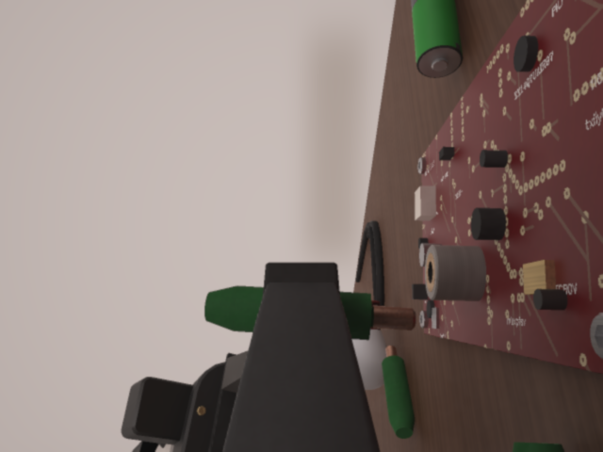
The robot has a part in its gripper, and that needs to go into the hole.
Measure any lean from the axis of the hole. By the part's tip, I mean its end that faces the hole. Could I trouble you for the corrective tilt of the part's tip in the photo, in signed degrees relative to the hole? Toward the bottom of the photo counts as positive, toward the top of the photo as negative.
-1.8°

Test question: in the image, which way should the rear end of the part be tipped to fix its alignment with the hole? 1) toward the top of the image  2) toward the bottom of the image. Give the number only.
2

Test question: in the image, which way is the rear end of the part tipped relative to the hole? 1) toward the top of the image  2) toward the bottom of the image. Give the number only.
1

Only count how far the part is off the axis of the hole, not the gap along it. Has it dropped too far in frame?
Yes

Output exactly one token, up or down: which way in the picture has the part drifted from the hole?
down

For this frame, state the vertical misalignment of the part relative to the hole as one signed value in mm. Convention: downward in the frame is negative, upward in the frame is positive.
-11.9 mm

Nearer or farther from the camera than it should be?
nearer

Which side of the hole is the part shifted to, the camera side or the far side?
The camera side, 6.3 mm.

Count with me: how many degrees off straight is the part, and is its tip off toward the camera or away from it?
2.3 degrees, toward the camera.

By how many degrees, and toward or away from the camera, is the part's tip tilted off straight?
2.3 degrees, toward the camera.
